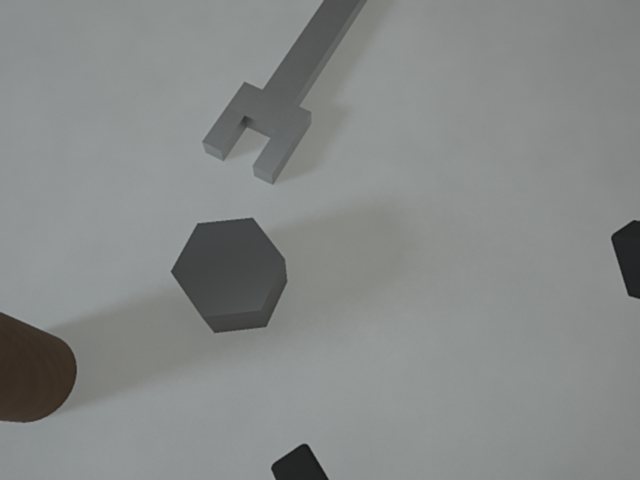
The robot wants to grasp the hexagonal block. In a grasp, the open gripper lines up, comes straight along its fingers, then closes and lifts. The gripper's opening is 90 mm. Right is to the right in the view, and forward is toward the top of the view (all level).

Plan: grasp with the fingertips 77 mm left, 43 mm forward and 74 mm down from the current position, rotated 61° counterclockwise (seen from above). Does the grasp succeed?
Yes.
